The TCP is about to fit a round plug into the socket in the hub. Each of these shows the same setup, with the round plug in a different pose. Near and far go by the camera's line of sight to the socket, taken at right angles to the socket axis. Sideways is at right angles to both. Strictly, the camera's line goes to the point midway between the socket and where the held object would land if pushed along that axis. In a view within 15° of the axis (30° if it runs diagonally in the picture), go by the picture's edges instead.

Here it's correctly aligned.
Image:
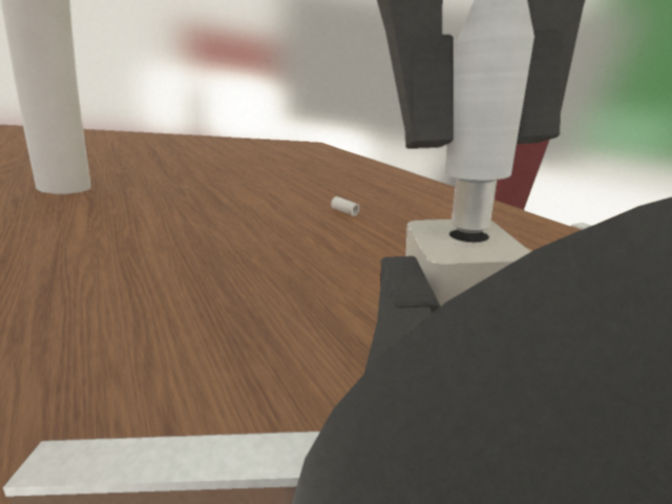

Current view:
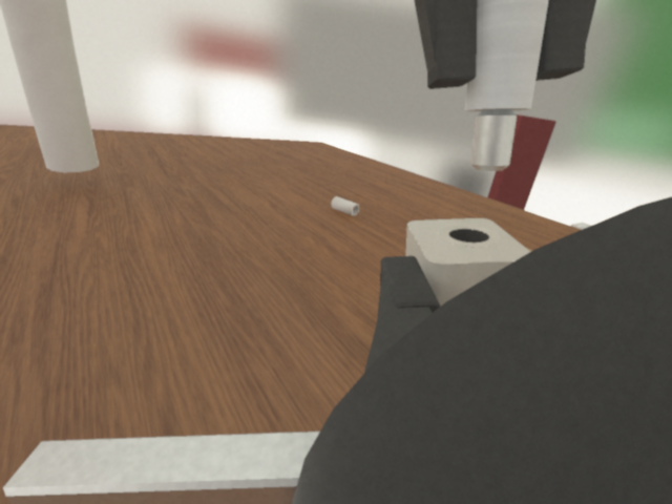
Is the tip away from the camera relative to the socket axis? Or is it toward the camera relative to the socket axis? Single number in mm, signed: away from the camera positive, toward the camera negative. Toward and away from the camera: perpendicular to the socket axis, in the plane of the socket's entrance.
8.1

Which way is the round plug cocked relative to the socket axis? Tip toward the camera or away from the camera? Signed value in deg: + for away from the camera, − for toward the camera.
-6

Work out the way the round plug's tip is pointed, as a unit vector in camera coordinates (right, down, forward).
[0.00, 0.95, 0.32]

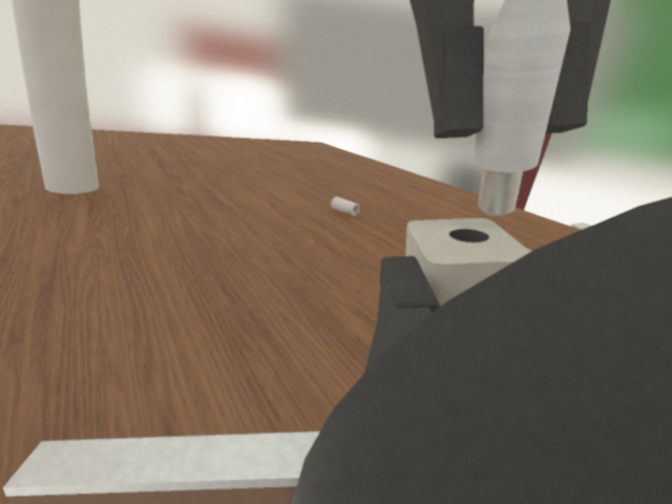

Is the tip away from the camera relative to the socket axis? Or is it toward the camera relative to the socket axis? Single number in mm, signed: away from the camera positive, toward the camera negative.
10.5

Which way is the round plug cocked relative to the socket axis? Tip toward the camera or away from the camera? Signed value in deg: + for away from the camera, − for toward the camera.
12

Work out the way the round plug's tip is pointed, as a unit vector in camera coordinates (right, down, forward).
[0.10, 0.81, 0.58]

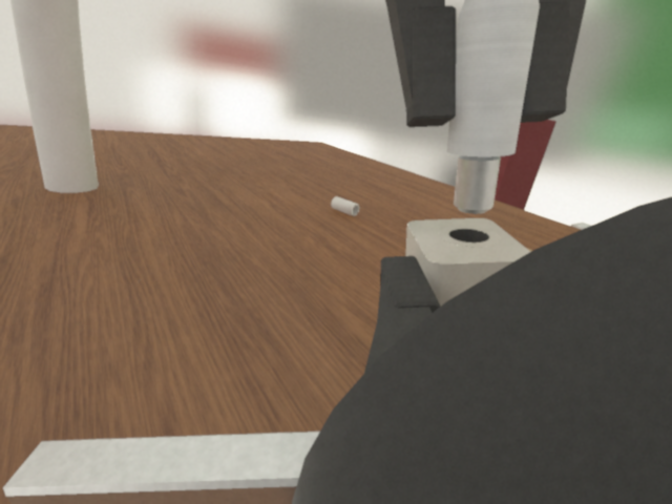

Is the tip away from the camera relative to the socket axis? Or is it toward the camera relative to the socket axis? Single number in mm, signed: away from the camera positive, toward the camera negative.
0.0

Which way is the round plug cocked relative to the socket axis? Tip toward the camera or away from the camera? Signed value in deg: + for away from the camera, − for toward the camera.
0

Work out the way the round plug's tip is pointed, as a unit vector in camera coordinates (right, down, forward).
[0.04, 0.91, 0.41]

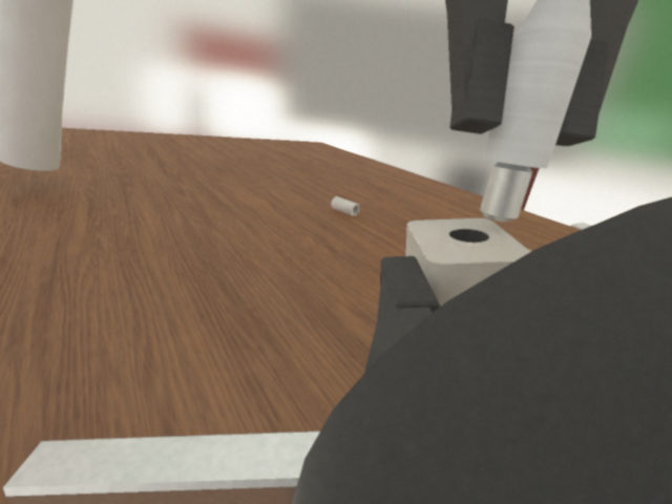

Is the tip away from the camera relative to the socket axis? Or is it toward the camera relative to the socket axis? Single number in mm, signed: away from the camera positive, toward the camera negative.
5.4

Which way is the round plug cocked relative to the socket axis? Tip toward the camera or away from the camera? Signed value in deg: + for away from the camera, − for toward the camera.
-8

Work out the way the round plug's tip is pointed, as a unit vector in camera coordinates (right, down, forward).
[-0.13, 0.93, 0.34]
